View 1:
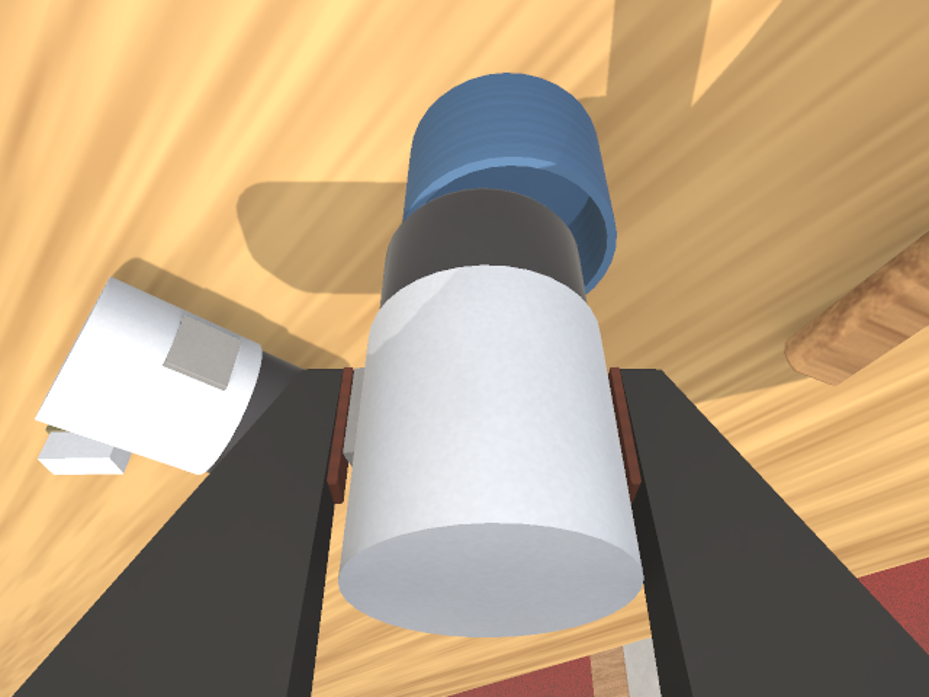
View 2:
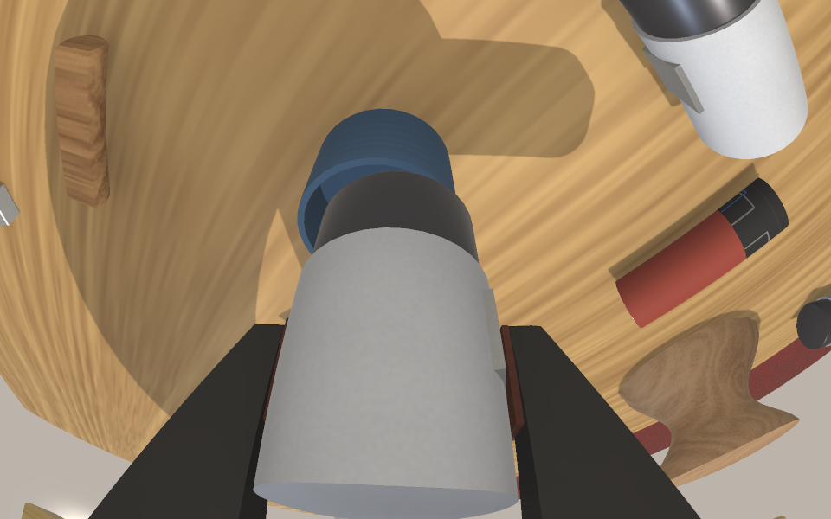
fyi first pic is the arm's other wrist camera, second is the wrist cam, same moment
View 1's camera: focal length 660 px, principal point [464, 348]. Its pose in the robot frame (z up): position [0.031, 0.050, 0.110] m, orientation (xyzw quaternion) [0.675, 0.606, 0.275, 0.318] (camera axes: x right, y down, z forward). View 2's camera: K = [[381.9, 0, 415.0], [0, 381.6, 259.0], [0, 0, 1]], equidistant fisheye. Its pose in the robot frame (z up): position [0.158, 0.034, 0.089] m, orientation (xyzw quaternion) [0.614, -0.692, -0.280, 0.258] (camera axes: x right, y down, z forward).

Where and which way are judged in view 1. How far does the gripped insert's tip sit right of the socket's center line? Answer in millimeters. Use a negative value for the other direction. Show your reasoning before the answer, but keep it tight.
Leading end at [481, 263], socket at [507, 249]
Gap along the axis ≈ 2.2 mm
Pushed straight in, it lands at [481, 254]
Its miss has a component of 26.0 px left
Scale that way ≈ 5.94 px/mm
Offset = 26.0 / 5.94 = 4.4 mm
Answer: -4.4
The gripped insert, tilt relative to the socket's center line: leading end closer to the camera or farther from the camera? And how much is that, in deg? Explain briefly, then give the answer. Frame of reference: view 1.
If it were straight, the gripped insert would be seen about 42° from end-on
It's seen about 42° from end-on
Its rear end leans 42 - 42 = 0°
Answer: 0°
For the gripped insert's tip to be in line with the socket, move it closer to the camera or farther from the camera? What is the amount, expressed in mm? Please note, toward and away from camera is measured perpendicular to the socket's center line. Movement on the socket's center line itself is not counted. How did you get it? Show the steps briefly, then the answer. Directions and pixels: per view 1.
View 1: leading end at [481, 263], socket at [507, 249]
View 2: leading end at [397, 231], socket at [377, 229]
Let g be the gap along the axis, d the offset away from view 1's camera, and s the offset to the right in view 1
s ≈ -4.4 mm
In view 1 it looks 2.1 mm out along the axis: 0.66 g + 0.75 d + 0.02 s = 2.1
In view 2 it looks 0.1 mm out along the axis: 0.65 g - 0.75 d + 0.14 s = 0.1
Solving: g = 2.2 mm, d = 1.0 mm
Answer: 1.0 mm closer
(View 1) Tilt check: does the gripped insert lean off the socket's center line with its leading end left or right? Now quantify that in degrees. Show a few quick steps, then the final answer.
Leading end at [481, 263]
50 mm back along its center line: [489, 551]
If it were straight, that would be at [483, 551]
The difference has a component of 5.9 px right
At about 8.47 px/mm, that's 5.9 / 8.47 = 0.7 mm
Its rear end leans asin(0.7 / 50) = 1° that way, so its leading end points left
Answer: 1° left
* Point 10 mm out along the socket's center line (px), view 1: [509, 291]
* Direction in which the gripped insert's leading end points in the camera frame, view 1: [0.00, -0.76, 0.65]
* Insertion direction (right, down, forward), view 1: [0.01, -0.76, 0.65]
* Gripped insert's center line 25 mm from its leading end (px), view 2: [392, 329]
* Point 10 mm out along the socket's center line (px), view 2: [374, 261]
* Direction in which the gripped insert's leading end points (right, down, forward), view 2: [0.00, -0.70, 0.71]
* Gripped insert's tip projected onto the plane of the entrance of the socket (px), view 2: [397, 225]
